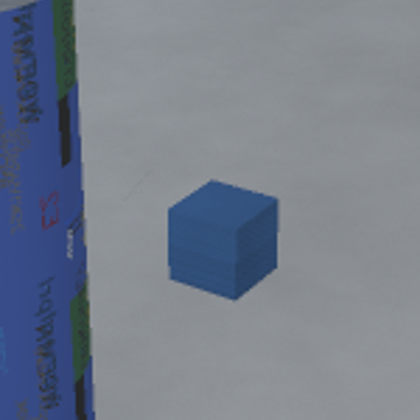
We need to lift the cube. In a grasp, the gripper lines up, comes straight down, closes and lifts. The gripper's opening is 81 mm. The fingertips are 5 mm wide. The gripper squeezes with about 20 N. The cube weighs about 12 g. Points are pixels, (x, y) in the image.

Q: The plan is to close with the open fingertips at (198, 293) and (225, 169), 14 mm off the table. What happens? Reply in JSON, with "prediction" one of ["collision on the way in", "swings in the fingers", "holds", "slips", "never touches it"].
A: {"prediction": "holds"}
